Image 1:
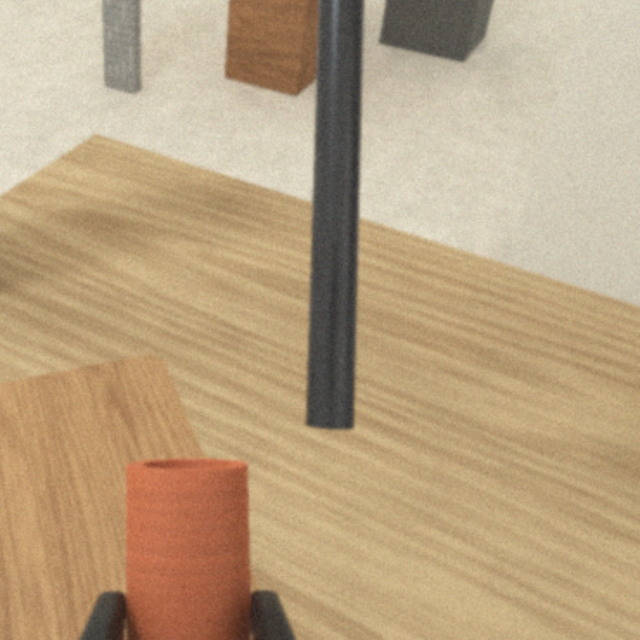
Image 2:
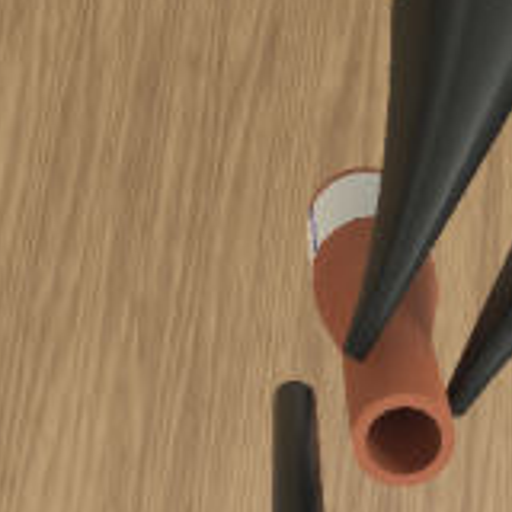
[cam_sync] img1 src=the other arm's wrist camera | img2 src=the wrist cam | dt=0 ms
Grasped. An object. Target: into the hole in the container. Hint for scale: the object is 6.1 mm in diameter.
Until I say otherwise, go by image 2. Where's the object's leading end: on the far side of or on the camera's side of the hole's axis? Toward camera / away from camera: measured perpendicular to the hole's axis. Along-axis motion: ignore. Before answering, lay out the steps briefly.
Image 2: tip at (294, 400), hole at (403, 441)
Image 1: tip at (329, 426), hole at (187, 464)
Let g be the gap along the axis, d the offset away from image 2's camera, and s the offset to the right in image 2
s ≈ -14.6 mm
In image 2 it looks -8.1 mm out along the axis: 0.47 g + 0.88 d + 0.06 s = -8.1
In image 1 it looks 4.4 mm out along the axis: 1.0 g + 0.08 d - 0.06 s = 4.4
Solving: g = 4.4 mm, d = -10.5 mm
So: camera's side
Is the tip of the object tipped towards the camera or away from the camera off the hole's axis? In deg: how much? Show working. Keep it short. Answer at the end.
If it were straight, the object would be seen about 26° from end-on
It's seen about 20° from end-on
Its tail end leans 26 - 20 = 6° towards the camera, so its tip points away from the camera
So: 6 degrees away
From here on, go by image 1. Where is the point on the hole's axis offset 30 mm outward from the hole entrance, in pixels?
(185, 224)
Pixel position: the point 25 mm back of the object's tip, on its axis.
(335, 228)
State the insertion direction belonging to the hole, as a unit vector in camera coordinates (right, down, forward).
[0.01, 0.98, -0.18]
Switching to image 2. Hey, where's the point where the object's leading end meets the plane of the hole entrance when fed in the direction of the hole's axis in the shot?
(293, 387)
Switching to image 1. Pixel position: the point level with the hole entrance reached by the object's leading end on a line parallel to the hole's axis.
(331, 461)
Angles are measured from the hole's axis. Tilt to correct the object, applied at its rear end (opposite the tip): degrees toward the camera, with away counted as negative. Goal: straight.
-4°
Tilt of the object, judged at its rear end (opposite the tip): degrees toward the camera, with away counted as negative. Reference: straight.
4°
